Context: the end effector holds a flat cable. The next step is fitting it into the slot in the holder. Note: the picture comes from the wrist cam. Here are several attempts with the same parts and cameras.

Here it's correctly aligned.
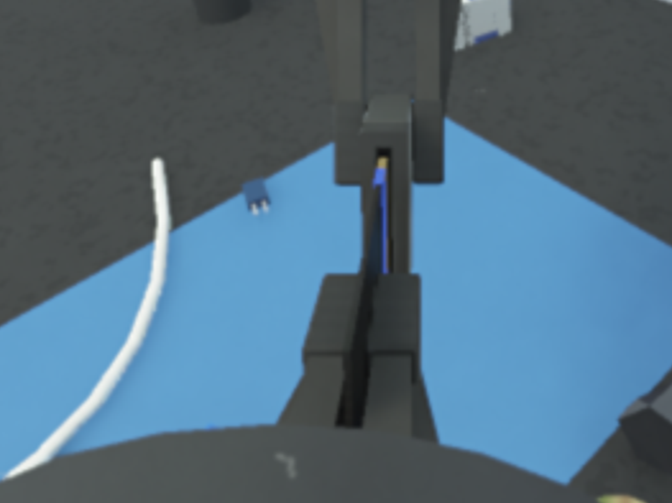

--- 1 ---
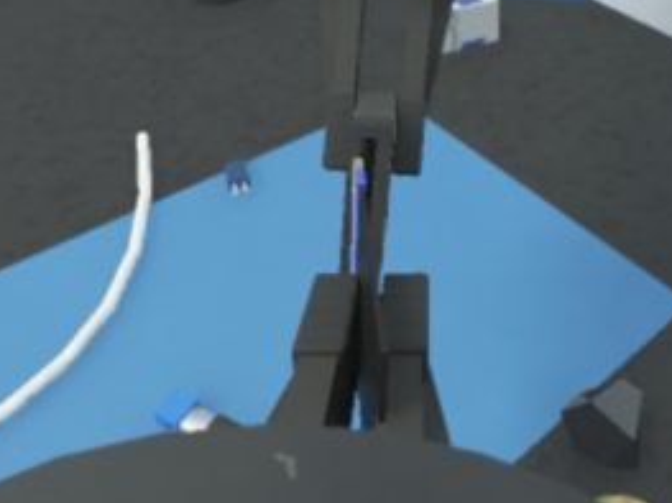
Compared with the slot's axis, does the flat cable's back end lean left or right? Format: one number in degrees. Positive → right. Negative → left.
9

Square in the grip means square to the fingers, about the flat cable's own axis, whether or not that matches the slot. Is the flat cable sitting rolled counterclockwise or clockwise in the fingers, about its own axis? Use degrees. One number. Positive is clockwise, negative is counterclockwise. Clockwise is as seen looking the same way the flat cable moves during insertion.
3

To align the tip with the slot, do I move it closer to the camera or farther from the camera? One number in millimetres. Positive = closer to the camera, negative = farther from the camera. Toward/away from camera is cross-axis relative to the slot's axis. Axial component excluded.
-3.6

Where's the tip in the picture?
x=355, y=237

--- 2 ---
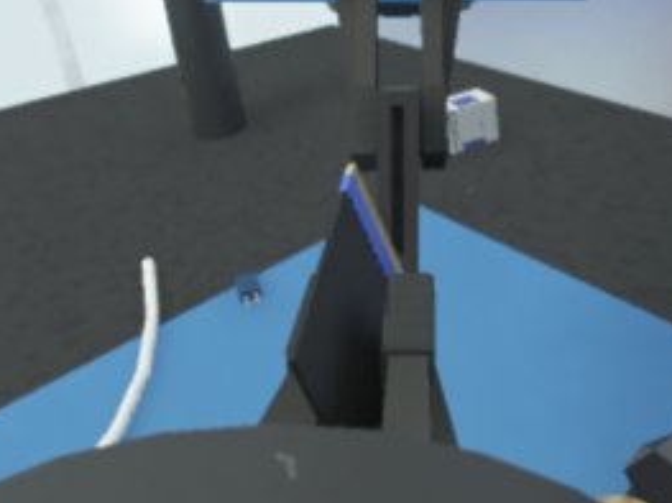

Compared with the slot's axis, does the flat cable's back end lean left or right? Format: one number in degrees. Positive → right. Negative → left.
-1

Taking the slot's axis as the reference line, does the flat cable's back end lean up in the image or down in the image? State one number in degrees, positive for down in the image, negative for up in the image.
13

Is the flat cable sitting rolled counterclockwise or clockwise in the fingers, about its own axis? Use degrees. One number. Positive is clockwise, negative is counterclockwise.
-22

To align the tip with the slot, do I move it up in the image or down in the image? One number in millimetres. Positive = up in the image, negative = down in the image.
6.4

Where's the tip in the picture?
x=384, y=238
